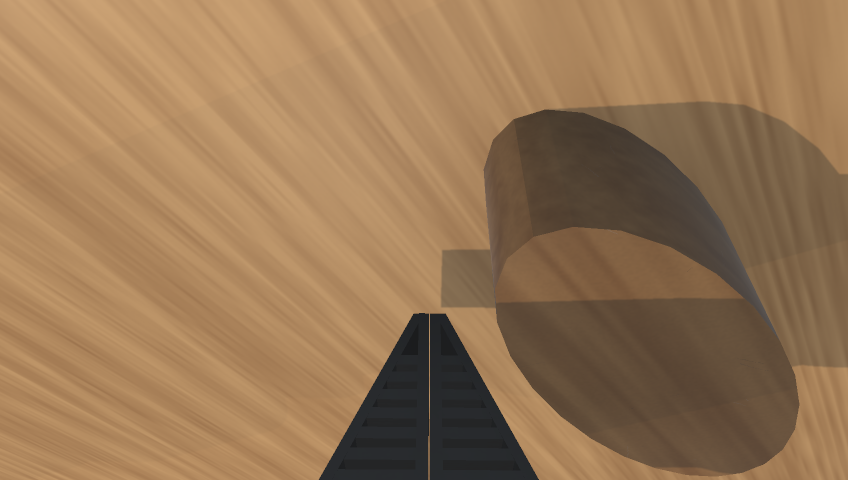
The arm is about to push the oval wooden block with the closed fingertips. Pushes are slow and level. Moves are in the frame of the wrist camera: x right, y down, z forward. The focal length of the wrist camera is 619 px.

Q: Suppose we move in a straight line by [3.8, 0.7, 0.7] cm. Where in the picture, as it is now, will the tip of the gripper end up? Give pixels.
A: [595, 361]

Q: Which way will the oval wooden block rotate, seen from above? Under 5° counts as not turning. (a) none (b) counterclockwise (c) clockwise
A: b

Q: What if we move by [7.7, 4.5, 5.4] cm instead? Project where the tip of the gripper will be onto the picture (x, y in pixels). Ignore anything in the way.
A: [677, 453]

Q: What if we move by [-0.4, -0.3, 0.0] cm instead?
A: [411, 321]

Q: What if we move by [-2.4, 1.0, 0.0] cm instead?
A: [322, 379]

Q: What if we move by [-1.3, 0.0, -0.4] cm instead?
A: [369, 337]
